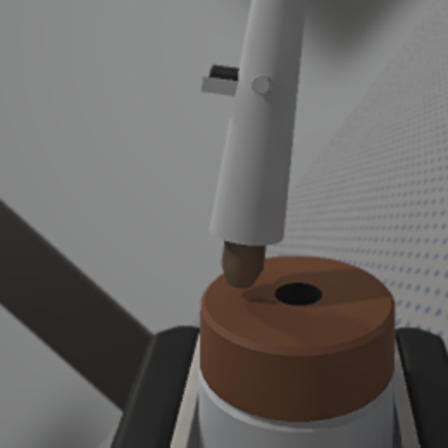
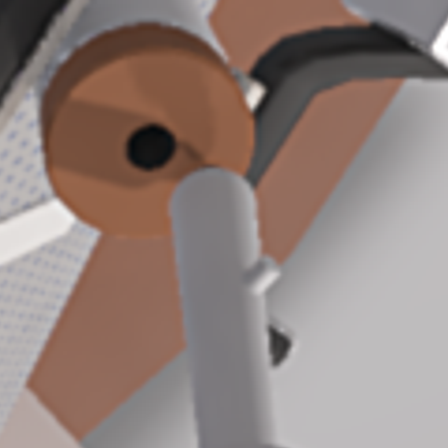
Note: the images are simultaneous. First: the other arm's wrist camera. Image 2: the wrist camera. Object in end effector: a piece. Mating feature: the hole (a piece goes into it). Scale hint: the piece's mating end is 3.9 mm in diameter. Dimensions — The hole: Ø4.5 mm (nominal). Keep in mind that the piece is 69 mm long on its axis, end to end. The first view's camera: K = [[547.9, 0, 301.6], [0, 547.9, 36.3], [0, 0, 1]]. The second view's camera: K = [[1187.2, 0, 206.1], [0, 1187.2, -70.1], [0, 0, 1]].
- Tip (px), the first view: [240, 282]
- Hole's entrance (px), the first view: [298, 293]
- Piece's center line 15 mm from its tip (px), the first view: [262, 119]
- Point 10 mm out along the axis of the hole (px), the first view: [300, 186]
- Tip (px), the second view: [209, 177]
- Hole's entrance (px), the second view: [150, 147]
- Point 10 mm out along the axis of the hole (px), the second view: [170, 211]
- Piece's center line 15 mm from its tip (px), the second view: [220, 283]
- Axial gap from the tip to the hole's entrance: 1.3 mm
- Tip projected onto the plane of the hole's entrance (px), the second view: [206, 169]
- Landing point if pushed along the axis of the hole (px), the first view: [239, 296]
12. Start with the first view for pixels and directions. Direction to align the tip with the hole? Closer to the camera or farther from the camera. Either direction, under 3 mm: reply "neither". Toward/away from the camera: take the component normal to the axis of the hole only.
neither
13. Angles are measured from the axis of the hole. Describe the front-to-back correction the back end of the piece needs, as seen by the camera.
Leaning toward the camera
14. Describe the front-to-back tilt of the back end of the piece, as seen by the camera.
Leaning away from the camera
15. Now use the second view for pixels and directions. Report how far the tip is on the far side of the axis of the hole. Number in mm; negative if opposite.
3.9
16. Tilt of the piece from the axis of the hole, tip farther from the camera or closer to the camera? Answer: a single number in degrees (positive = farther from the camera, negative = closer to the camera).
2.7
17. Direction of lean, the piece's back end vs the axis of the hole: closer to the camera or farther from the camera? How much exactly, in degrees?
2.7 degrees closer
